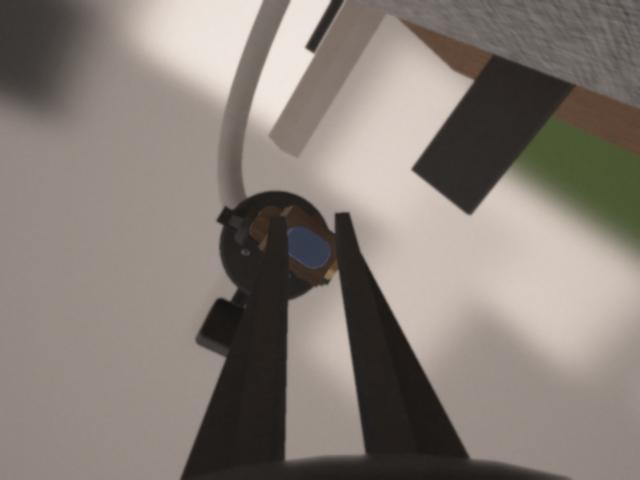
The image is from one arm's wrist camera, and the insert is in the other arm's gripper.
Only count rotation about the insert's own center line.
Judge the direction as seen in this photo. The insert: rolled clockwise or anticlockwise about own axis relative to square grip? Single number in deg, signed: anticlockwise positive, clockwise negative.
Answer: -4.2
